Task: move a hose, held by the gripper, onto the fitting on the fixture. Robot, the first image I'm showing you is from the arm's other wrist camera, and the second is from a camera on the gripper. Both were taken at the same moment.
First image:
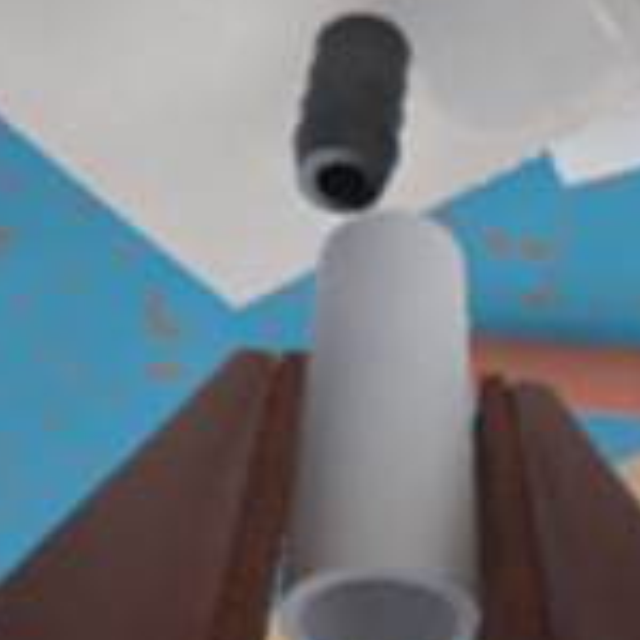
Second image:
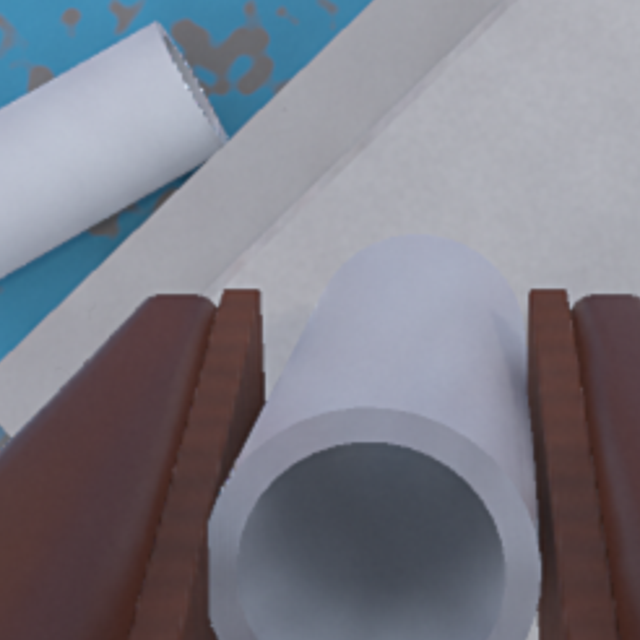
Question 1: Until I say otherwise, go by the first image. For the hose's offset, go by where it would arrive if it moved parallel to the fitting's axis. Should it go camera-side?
Yes.
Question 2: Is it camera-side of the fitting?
No.
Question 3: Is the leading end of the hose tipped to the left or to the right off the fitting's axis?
left
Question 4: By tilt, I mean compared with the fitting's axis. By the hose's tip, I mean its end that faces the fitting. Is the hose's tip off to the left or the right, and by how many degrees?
The left, 2°
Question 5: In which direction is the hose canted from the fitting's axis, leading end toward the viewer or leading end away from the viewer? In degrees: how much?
away, 10°
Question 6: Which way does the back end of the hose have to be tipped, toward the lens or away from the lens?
Away from the lens
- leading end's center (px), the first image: (390, 267)
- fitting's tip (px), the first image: (341, 182)
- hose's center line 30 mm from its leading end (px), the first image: (382, 515)
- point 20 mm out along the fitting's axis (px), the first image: (314, 355)
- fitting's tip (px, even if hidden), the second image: (503, 448)
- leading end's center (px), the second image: (418, 338)
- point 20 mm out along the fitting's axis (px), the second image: (516, 495)
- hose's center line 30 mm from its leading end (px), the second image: (387, 493)
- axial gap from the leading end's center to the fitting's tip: 2.9 mm
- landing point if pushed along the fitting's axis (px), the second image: (419, 335)
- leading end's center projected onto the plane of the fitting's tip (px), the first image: (393, 245)
